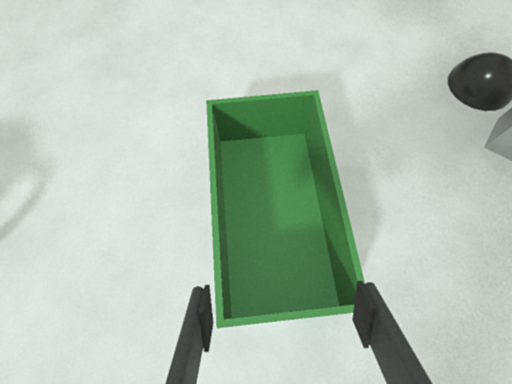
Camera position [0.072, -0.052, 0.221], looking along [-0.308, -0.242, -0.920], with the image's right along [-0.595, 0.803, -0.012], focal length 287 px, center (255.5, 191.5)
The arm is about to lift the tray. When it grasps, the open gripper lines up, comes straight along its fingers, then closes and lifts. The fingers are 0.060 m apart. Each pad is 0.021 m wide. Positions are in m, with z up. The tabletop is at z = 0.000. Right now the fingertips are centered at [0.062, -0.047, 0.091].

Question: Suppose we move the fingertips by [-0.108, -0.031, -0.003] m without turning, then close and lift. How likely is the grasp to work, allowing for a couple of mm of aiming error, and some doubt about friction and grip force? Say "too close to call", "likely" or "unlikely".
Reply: unlikely

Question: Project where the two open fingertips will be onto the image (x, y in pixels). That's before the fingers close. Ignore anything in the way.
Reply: [292, 107] and [396, 104]
